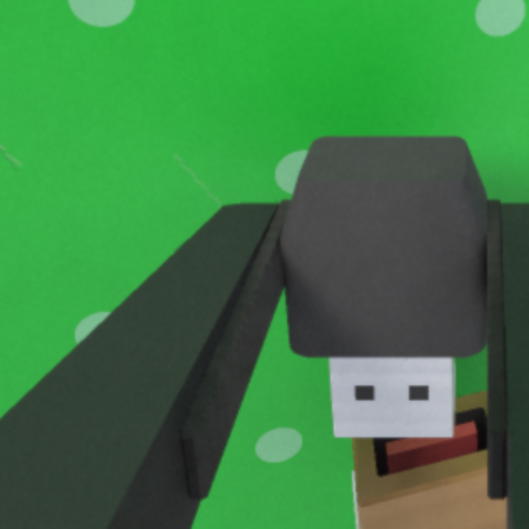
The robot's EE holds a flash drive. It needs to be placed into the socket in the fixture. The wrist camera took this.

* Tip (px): [396, 418]
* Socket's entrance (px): [432, 440]
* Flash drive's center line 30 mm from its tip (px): [385, 159]
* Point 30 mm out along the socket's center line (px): [422, 204]
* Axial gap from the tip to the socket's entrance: 4.4 mm
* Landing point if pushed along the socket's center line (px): [398, 449]
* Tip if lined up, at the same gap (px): [431, 409]
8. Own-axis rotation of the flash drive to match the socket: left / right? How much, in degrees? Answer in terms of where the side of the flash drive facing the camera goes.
Right, 14 degrees
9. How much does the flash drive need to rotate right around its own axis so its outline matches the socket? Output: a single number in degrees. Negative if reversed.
14
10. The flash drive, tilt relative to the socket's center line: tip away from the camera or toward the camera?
Toward
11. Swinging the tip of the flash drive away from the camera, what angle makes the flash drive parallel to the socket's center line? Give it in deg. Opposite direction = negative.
3
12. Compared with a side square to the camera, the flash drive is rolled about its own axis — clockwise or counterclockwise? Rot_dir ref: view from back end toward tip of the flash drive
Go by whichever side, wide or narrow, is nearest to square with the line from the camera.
Clockwise
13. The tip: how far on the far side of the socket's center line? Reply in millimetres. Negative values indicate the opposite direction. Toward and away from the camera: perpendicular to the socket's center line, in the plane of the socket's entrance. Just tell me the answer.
-0.4
